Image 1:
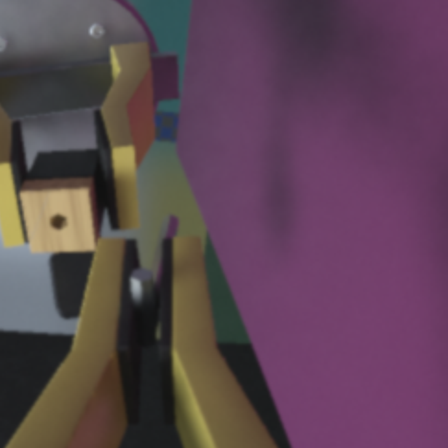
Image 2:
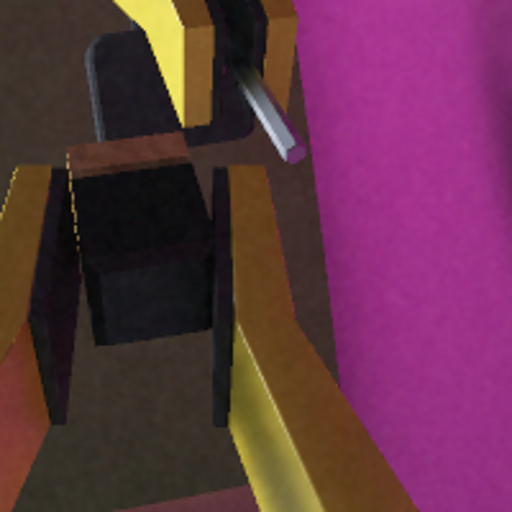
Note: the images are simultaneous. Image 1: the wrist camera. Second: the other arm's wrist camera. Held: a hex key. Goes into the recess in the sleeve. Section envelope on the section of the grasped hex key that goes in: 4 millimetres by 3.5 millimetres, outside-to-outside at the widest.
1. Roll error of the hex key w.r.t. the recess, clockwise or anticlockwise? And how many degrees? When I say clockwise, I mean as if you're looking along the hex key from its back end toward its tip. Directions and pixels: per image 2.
Can't tell exactly from this view: somewhere between 7 degrees clockwise and 22 degrees anticlockwise. A closer look or another angle would help.
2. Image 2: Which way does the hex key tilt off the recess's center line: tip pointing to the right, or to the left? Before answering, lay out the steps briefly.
Tip at (296, 154)
30 mm back along its center line: (230, 48)
If it were straight, that would be at (247, 50)
The difference has a component of 16.4 px to the left
At about 5.6 px/mm, that's 16.4 / 5.6 = 2.9 mm
Its back end leans asin(2.9 / 30) = 6° that way, so its tip points to the right
Answer: Right
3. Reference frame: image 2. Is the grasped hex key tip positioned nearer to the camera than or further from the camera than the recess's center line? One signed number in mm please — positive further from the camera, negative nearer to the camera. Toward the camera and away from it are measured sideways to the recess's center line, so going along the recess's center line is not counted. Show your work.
Tip at (296, 154), recess at (126, 183)
Gap along the axis ≈ 2.0 mm
Pushed straight in, it lands at (299, 162)
Its miss has a component of 37.6 px further from the camera
Scale that way ≈ 4.96 px/mm
Offset = 37.6 / 4.96 = 7.6 mm
Answer: 7.6
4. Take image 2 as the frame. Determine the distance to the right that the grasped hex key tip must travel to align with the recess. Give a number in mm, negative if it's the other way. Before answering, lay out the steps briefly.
Tip at (296, 154), recess at (126, 183)
Gap along the axis ≈ 2.0 mm
Pushed straight in, it lands at (299, 162)
Its miss has a component of 170.7 px to the right
Scale that way ≈ 6.72 px/mm
Offset = 170.7 / 6.72 = 25.4 mm
Answer: -25.4
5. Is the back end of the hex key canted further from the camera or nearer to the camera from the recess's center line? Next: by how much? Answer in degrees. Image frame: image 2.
Nearer, 3 degrees
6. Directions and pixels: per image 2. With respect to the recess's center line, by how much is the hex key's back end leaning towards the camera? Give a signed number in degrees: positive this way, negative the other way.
3
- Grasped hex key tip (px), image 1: (171, 220)
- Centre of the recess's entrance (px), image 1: (59, 222)
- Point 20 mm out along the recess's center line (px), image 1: (44, 271)
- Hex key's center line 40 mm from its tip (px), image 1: (144, 338)
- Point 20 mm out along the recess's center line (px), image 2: (108, 104)
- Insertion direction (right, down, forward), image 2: [0.20, 0.67, -0.72]
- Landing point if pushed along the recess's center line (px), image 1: (171, 216)
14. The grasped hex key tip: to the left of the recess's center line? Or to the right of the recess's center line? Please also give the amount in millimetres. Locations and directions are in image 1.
Right, 25.7 mm
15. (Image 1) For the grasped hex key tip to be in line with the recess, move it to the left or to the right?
Left
